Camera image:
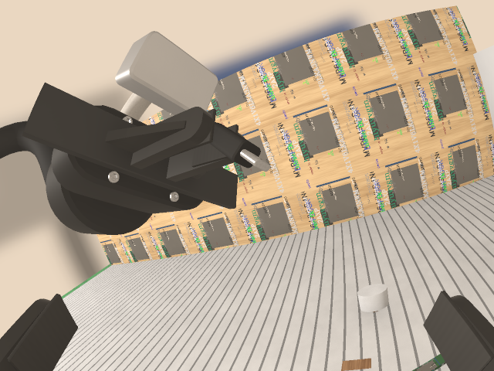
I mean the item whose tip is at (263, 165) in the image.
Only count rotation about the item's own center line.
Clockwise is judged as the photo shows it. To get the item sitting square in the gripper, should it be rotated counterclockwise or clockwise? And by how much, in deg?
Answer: Clockwise, 1 degree
